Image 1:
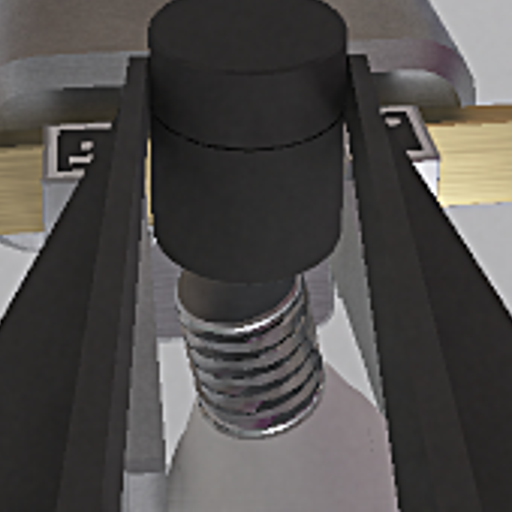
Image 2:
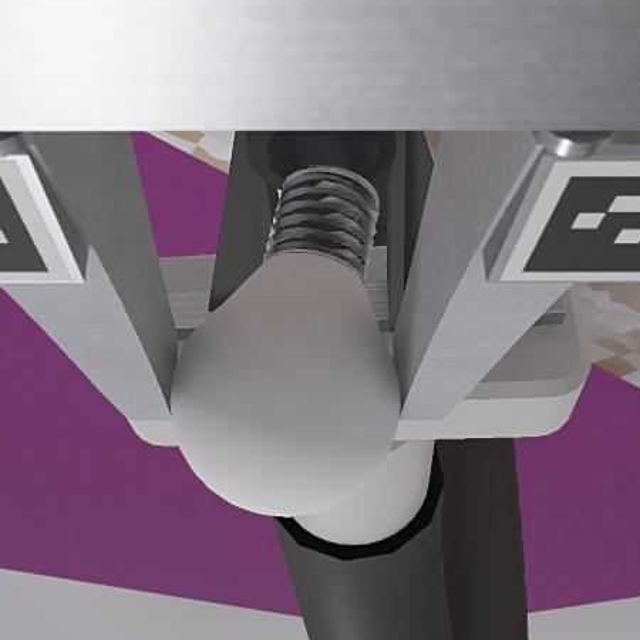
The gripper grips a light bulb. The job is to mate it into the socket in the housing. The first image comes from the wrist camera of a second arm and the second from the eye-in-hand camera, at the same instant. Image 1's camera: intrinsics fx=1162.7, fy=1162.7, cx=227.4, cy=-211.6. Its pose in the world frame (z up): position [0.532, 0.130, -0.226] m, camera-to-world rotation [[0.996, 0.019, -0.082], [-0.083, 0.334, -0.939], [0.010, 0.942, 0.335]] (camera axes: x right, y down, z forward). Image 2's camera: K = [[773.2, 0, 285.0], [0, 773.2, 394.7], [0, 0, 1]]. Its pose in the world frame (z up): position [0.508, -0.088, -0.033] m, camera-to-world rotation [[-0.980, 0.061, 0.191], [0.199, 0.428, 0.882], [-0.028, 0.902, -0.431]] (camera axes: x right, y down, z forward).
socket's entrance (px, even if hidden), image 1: [246, 223]
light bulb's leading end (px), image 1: [237, 278]
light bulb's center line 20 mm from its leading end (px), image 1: [266, 403]
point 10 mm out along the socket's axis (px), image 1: [246, 290]
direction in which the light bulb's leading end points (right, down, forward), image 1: [-0.19, -0.94, -0.28]
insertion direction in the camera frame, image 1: [0.00, -0.97, -0.25]
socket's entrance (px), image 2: [321, 155]
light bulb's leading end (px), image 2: [331, 195]
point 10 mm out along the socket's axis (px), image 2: [322, 207]
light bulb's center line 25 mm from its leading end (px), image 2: [301, 327]
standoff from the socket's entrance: 4.8 mm
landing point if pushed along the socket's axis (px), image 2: [330, 171]
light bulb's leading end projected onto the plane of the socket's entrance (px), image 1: [237, 244]
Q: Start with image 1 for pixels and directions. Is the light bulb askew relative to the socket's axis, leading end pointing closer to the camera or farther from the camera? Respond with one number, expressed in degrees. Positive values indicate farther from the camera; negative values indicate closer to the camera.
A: -2
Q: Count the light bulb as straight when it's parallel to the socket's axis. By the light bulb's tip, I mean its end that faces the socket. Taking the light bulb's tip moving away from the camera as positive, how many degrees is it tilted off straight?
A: -2°
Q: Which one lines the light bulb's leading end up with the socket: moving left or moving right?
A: right
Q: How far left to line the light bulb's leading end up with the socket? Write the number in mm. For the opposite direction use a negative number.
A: -1.2
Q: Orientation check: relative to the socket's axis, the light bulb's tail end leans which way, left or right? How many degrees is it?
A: 11° right
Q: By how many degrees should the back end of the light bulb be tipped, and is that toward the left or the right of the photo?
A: 11°, toward the left.
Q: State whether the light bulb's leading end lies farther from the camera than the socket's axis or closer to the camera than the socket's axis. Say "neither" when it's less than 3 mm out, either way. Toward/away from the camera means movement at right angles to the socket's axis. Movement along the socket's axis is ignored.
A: closer
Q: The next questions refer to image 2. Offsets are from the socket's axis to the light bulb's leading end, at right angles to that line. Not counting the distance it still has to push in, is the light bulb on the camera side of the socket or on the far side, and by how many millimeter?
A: On the far side, 4.3 mm.
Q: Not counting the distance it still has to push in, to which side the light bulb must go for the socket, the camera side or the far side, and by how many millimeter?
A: To the camera side, 4.3 mm.
